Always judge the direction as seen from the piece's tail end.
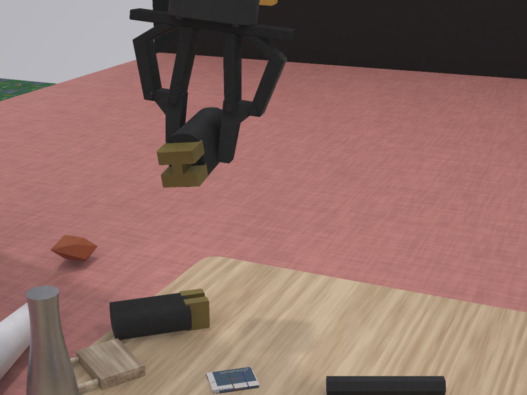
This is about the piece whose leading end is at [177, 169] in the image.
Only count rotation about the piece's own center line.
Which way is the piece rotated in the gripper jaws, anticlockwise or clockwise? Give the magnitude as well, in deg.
clockwise, 13 deg
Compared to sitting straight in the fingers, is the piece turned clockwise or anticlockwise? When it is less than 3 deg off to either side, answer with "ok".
clockwise
